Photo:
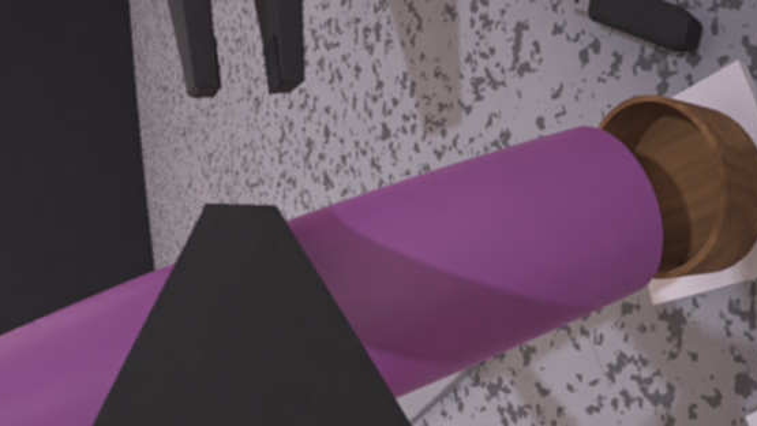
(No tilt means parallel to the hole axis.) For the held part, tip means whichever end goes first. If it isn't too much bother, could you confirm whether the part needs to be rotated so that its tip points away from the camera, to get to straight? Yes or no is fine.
Yes
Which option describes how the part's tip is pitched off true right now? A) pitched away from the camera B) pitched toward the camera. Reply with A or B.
B
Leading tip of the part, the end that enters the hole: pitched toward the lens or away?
Toward the lens
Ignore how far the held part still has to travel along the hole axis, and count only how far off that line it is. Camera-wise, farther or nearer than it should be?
Farther
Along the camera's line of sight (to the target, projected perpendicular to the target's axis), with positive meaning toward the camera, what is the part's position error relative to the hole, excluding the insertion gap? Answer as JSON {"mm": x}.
{"mm": -2.6}
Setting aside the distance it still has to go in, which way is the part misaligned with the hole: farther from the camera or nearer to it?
Farther
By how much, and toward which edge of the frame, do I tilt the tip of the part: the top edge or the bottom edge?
15° toward the bottom edge
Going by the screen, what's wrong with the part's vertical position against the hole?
It's low
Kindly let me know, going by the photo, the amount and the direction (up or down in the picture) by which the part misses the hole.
Down, 5.9 mm
